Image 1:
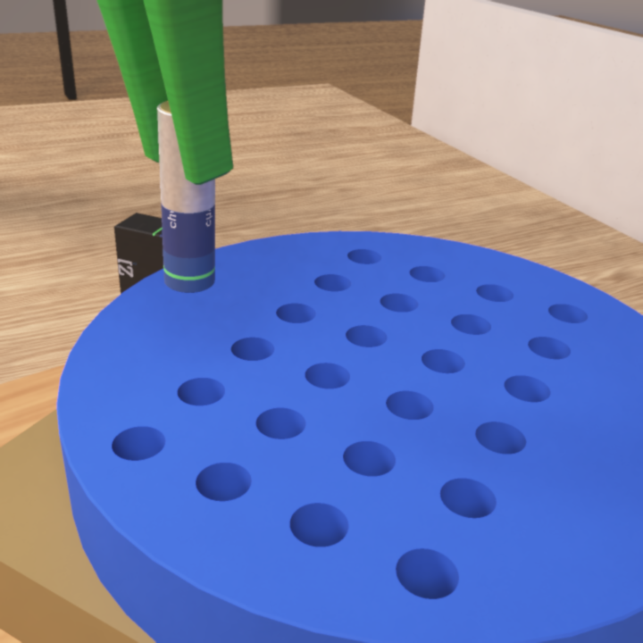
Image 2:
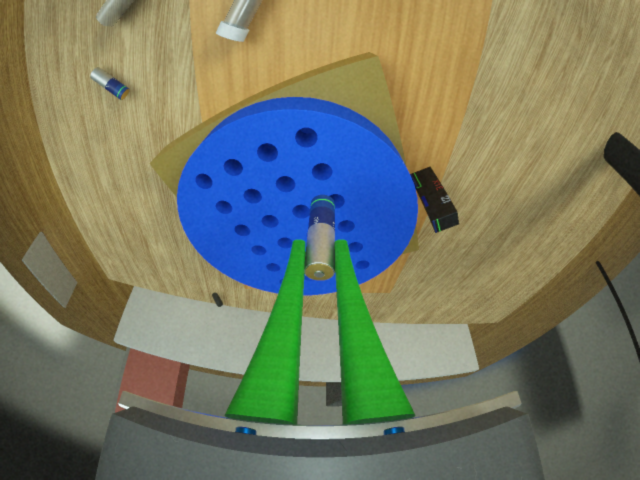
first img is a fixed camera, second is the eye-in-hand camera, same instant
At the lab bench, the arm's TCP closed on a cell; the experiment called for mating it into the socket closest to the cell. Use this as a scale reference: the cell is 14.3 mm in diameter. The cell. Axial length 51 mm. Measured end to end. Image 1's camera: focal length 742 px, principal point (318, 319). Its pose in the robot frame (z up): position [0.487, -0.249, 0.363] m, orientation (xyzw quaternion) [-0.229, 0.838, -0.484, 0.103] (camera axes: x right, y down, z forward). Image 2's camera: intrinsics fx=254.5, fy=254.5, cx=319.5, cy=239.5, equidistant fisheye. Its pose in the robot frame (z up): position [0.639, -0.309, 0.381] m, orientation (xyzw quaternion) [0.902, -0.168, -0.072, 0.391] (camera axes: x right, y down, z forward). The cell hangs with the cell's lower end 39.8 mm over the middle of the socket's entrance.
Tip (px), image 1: (189, 281)
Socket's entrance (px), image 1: (201, 391)
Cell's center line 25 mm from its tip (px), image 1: (188, 199)
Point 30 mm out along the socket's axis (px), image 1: (198, 308)
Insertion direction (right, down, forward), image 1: [-0.05, 0.86, 0.51]
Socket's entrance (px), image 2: (322, 172)
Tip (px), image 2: (322, 203)
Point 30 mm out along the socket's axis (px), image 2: (322, 196)
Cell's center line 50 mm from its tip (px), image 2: (319, 272)
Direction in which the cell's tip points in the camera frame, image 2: [0.04, -0.73, 0.68]
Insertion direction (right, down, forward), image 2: [0.00, -0.73, 0.68]
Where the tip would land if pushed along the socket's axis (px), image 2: (322, 169)
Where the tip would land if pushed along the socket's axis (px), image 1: (194, 393)
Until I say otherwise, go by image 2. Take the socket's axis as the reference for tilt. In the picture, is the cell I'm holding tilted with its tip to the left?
No
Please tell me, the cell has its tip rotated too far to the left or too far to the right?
Too far to the right.
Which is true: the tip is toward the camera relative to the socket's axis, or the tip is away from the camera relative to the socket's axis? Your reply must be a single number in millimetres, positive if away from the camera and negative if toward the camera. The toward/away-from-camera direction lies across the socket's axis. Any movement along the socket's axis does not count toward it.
-2.3
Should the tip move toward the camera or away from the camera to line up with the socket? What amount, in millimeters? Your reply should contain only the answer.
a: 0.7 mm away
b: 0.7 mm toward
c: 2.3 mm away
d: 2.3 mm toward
c
